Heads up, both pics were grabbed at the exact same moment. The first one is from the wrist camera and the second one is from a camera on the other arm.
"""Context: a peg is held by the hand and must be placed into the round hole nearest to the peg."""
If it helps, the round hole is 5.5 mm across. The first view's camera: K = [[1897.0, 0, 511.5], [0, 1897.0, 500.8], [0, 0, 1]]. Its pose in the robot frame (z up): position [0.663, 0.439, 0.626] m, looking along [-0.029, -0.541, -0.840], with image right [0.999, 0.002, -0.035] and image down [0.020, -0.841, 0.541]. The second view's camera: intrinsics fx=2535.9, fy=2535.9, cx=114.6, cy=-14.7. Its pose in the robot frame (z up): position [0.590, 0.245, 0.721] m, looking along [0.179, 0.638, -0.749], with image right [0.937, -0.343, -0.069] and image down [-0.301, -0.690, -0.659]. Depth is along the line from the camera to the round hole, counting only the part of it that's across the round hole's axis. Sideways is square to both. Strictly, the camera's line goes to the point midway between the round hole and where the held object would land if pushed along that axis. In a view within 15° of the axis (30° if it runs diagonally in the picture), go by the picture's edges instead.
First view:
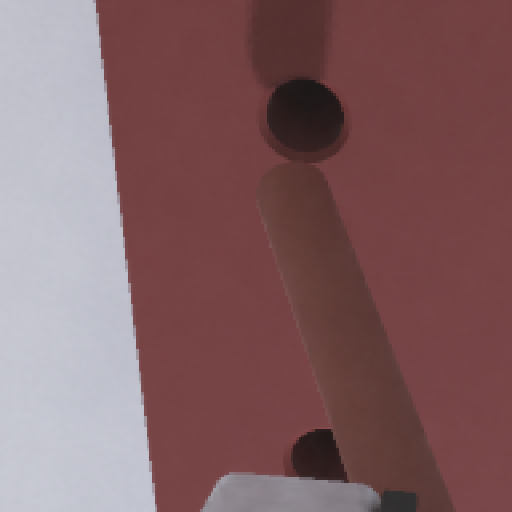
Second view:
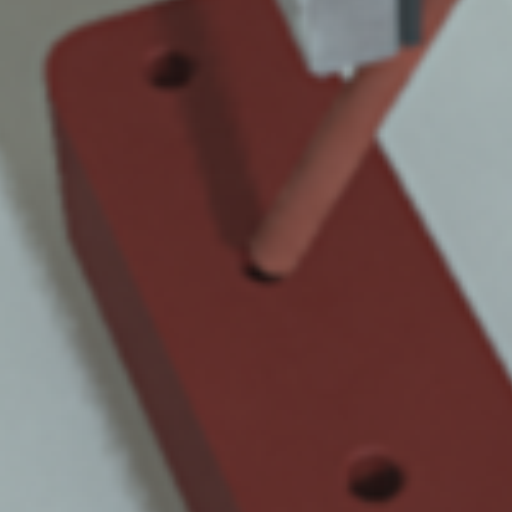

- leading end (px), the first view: (292, 193)
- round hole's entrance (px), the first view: (304, 119)
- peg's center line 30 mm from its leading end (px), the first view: (391, 469)
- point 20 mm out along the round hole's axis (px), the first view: (262, 241)
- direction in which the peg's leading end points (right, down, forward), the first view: [-0.27, -0.64, 0.72]
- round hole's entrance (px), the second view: (265, 257)
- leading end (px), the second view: (273, 253)
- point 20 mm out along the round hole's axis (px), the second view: (260, 141)
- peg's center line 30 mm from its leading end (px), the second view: (375, 84)
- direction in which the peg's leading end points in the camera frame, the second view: [-0.27, 0.61, 0.75]
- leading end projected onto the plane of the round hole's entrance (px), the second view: (274, 282)
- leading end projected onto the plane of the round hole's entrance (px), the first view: (302, 163)

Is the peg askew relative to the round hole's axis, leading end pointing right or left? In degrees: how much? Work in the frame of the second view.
left, 20°

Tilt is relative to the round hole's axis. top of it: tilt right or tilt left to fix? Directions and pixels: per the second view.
left

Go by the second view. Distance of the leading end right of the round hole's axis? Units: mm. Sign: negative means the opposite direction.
1

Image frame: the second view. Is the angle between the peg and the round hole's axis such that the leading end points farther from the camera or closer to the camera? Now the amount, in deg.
farther, 2°

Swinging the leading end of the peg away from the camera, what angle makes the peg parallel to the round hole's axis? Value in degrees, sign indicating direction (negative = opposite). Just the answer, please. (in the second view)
-2

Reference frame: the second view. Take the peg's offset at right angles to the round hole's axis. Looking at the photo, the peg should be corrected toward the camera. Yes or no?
No

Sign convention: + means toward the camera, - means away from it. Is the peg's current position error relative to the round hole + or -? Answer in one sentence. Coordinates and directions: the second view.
The error is +.

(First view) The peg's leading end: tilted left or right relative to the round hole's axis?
left

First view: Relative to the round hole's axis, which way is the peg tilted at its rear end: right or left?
right

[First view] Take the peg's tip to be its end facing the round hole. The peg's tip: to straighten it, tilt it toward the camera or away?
Away, by 2°.

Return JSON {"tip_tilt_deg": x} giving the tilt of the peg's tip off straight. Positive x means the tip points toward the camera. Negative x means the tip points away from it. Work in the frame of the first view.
{"tip_tilt_deg": 2}
